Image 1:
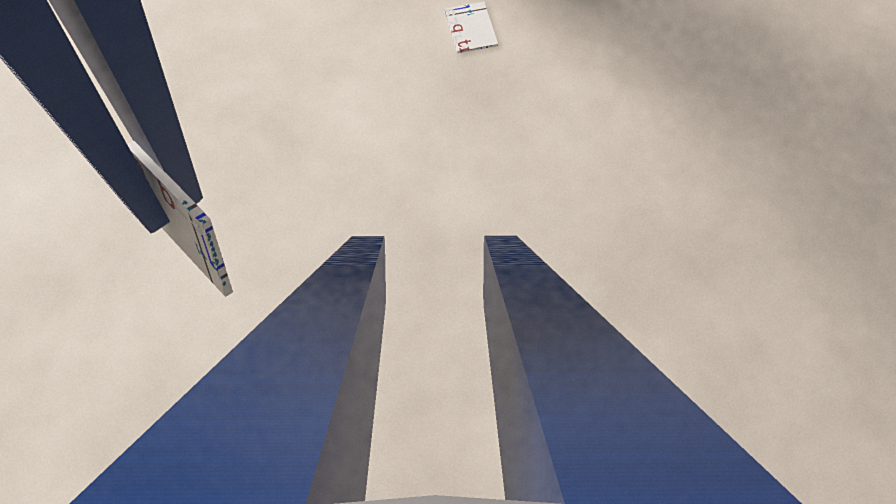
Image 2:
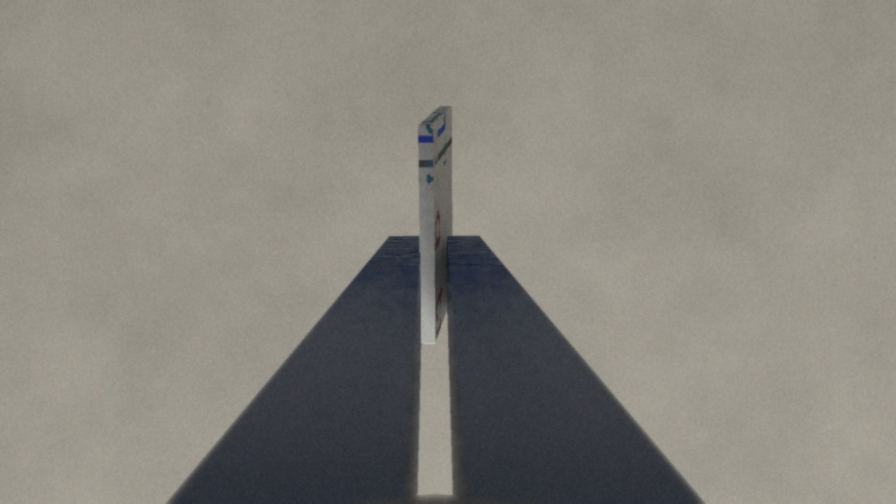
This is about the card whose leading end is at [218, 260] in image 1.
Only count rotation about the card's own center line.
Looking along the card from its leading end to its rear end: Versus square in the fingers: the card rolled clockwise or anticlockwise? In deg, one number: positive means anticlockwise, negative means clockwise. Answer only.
-7

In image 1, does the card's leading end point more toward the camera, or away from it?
Toward
